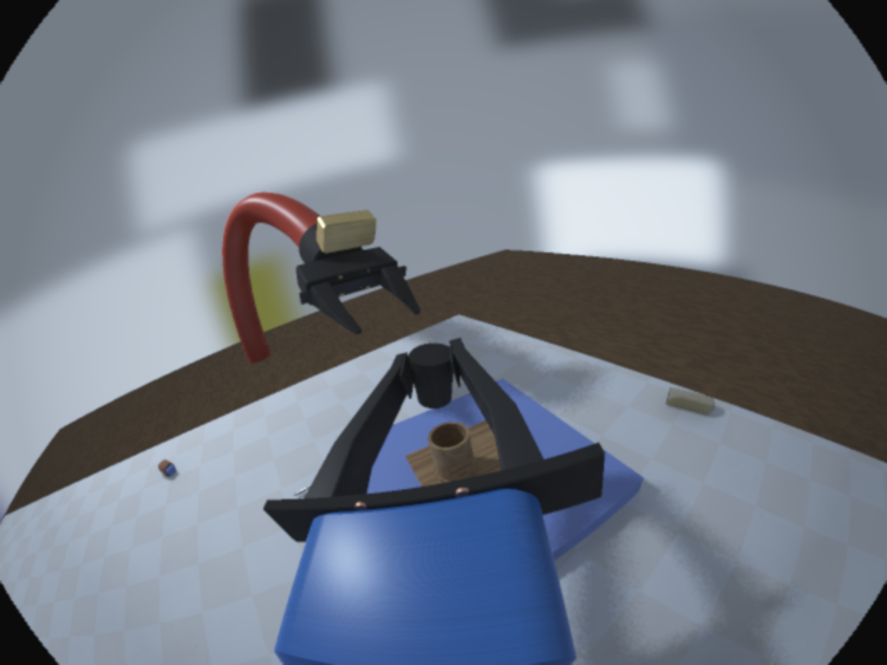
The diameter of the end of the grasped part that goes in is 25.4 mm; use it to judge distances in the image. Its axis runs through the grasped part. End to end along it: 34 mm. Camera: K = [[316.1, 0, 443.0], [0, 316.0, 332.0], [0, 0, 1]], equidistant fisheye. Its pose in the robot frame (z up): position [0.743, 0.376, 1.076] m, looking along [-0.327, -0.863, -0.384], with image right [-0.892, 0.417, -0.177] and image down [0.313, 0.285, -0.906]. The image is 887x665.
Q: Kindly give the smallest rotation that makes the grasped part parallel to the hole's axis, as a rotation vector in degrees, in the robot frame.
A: [7, 5, 0]
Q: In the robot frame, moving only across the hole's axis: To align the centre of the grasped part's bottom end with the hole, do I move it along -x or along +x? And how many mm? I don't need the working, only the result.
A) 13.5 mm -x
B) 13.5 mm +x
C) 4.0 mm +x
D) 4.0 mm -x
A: D
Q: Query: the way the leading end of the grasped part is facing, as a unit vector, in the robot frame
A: [0.09, -0.11, -0.99]
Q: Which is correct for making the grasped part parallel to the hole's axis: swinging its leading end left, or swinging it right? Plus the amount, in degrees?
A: right, 7°
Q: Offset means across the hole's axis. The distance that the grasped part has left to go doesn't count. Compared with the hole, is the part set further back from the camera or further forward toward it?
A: Further forward
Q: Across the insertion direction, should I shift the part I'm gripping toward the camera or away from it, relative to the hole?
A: I should shift it away from the camera.
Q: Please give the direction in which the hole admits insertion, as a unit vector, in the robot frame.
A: [0.00, 0.00, -1.00]
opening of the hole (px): (448, 435)
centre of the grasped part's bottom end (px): (434, 397)
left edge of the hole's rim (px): (430, 439)
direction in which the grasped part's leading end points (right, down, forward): [0.05, 0.89, 0.45]
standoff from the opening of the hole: 37.0 mm
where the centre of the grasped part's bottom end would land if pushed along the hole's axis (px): (444, 438)
